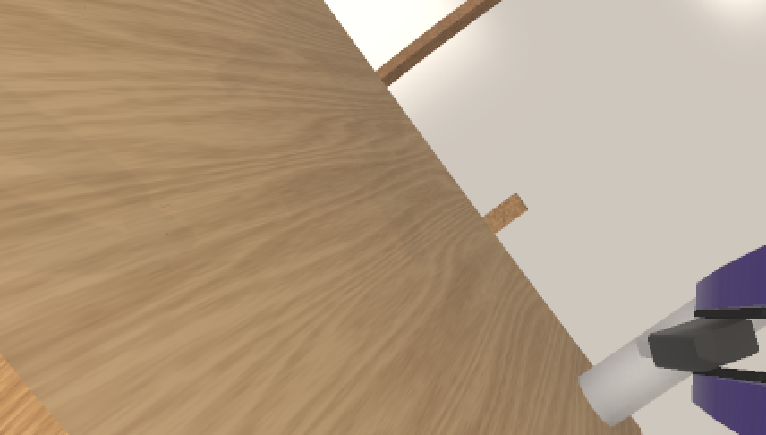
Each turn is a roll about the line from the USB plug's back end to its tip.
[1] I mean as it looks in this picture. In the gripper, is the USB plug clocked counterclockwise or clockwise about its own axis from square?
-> counterclockwise
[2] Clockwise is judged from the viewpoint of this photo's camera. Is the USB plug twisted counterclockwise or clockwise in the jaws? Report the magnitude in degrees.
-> counterclockwise, 19.1°
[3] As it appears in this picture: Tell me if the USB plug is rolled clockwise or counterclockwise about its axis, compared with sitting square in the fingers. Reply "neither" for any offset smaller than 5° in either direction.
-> counterclockwise
